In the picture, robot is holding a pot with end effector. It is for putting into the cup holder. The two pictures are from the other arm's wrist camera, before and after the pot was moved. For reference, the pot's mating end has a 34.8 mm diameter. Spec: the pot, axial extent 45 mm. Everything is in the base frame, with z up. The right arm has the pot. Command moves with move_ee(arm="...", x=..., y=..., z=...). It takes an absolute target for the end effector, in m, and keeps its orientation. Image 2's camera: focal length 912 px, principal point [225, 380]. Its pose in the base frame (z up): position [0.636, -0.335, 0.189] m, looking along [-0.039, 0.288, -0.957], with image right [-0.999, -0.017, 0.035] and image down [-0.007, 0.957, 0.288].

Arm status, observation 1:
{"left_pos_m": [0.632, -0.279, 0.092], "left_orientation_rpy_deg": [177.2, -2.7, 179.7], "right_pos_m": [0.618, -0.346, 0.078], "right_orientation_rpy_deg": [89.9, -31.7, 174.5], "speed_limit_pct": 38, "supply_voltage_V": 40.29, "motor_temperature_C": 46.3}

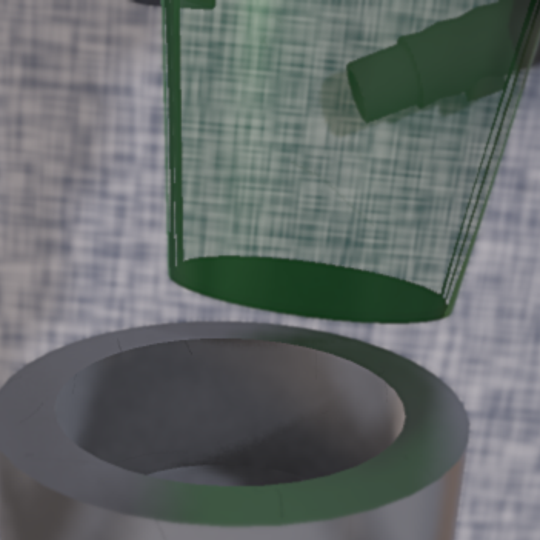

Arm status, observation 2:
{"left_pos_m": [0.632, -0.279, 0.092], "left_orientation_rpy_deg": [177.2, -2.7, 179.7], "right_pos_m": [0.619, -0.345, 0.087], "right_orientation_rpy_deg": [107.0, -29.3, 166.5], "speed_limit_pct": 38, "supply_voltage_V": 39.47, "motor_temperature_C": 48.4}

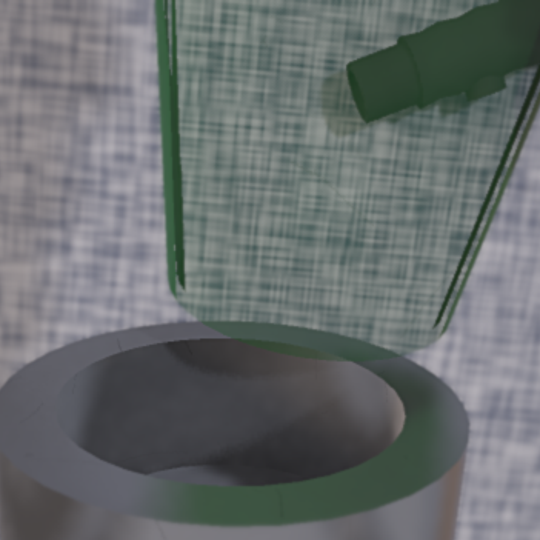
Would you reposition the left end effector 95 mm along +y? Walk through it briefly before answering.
Now at [0.632, -0.279, 0.092]
Move by [0.000, 0.095, 0.000]
x: 0.632 + 0.000 = 0.632
y: -0.279 + 0.095 = -0.184
z: 0.092 + 0.000 = 0.092
So: move_ee(arm="left", x=0.632, y=-0.184, z=0.092)
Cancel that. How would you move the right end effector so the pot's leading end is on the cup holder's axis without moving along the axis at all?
move_ee(arm="right", x=0.629, y=-0.343, z=0.105)
